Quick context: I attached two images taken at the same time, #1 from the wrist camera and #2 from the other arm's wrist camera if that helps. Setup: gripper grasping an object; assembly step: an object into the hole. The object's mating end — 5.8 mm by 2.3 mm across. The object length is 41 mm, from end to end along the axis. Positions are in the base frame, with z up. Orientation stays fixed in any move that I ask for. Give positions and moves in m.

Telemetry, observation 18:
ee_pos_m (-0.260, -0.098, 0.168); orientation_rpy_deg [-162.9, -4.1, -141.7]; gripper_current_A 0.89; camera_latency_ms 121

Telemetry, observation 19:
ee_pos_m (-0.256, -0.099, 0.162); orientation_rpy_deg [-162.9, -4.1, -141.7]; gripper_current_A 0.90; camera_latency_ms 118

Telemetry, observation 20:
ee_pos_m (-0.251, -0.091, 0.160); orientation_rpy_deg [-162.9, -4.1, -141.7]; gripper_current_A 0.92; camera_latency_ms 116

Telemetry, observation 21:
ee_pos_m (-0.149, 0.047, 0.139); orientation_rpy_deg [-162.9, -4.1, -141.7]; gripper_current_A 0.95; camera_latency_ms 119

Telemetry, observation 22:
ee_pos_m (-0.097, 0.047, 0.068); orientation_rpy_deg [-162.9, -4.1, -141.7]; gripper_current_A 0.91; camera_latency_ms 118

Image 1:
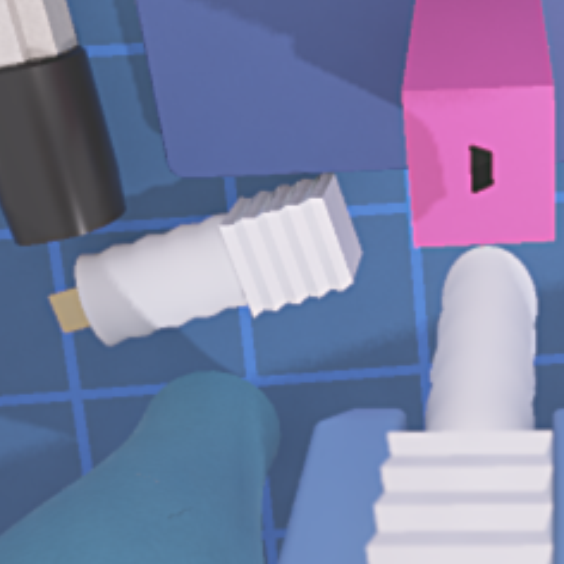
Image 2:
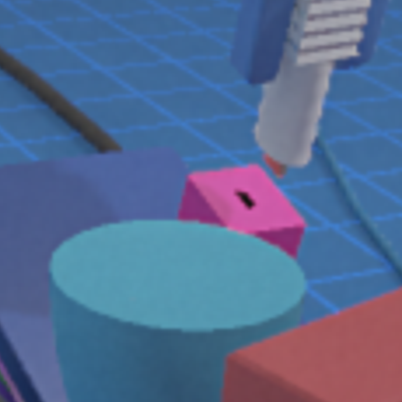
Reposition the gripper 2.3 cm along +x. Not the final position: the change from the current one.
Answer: (0.023, 0.000, 0.000)
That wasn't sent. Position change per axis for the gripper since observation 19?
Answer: (0.159, 0.146, -0.094)
